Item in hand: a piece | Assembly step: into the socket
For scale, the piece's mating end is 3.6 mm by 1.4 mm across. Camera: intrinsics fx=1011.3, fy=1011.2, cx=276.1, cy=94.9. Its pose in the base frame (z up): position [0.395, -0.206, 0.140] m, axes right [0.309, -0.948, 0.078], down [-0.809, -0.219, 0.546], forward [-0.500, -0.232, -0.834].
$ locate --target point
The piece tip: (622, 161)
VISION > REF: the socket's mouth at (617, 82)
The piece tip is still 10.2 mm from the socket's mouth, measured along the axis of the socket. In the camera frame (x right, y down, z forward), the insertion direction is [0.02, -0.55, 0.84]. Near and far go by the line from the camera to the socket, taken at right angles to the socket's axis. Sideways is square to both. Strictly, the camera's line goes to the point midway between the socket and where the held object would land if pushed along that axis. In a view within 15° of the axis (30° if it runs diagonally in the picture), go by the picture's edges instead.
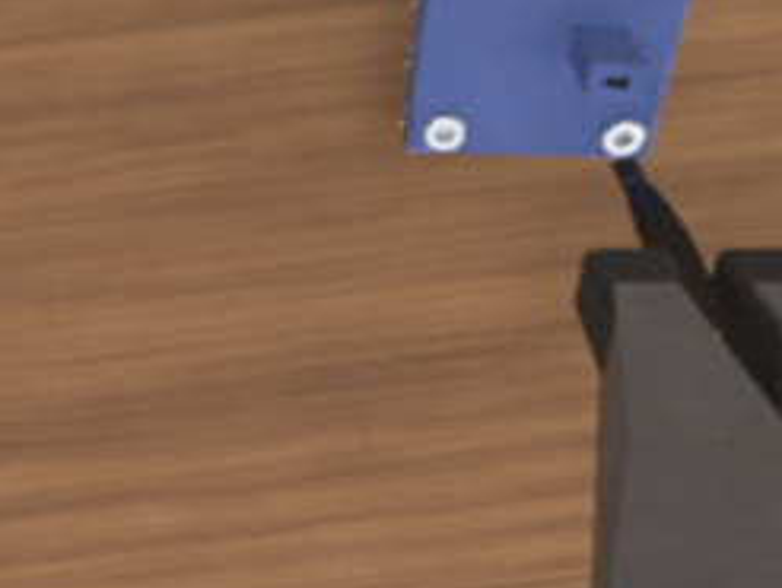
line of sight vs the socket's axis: 36°
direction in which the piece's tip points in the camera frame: [-0.01, -0.52, 0.85]
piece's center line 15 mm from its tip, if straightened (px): (654, 233)
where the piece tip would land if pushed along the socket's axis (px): (604, 119)
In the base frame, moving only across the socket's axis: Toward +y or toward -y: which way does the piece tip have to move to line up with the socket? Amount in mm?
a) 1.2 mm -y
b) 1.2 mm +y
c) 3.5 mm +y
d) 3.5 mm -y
b
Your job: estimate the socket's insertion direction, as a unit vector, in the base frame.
[0.03, -0.09, -1.00]
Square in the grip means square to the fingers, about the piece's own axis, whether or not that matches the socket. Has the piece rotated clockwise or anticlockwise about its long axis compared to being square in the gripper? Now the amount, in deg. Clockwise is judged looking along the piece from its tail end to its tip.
Can't tell exactly from this view: probably between 0° and 37° anticlockwise. I'd look again from closer, or from another side.
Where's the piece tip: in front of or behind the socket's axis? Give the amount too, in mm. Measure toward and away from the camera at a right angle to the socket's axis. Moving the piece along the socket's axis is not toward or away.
5.1 mm behind
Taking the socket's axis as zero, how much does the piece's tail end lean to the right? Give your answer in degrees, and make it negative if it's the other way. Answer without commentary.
2
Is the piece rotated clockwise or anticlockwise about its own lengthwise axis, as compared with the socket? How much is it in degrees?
Can't tell exactly from this view: probably between 12° anticlockwise and 49° anticlockwise. A closer look or another angle would help.
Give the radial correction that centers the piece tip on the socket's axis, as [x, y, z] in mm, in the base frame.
[6.3, 1.2, 0.1]
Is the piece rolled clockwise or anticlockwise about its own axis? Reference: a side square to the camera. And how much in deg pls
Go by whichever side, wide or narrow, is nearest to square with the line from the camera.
Hard to tell from this view: probably between 33° clockwise and 4° anticlockwise. I'd look again from closer, or from another side.
